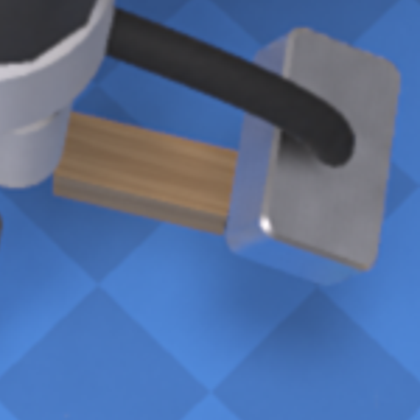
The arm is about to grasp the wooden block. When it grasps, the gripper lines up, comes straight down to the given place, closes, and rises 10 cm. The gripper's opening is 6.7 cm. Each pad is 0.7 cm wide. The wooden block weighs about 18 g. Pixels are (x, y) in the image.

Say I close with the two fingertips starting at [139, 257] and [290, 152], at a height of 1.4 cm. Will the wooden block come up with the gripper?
No.
